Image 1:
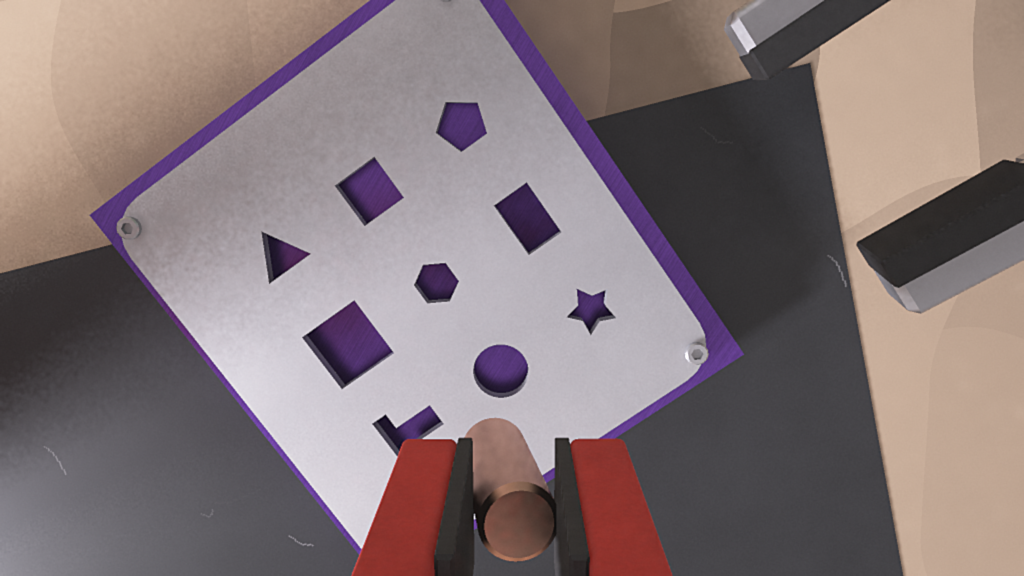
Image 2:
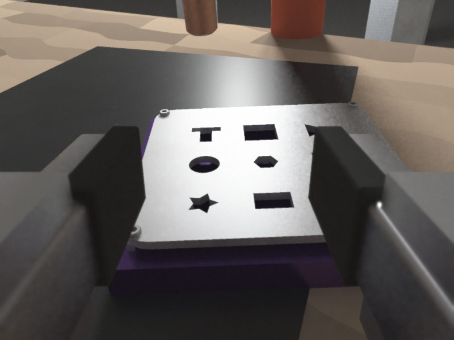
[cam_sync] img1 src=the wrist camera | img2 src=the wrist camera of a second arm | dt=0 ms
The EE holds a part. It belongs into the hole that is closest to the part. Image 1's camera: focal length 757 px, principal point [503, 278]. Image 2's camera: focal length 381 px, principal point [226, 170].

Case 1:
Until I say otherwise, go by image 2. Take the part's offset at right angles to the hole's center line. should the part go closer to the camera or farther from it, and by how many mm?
farther from the camera, 2.8 mm

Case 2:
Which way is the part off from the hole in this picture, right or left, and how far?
Right, 3.6 mm

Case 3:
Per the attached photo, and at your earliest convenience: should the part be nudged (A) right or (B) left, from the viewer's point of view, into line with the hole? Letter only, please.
B

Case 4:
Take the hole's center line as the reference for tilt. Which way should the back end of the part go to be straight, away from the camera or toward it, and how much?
Away from the camera, 9 degrees.

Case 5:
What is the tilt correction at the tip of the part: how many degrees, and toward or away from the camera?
9° toward the camera

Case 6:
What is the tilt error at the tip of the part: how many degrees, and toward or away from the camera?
9° away from the camera
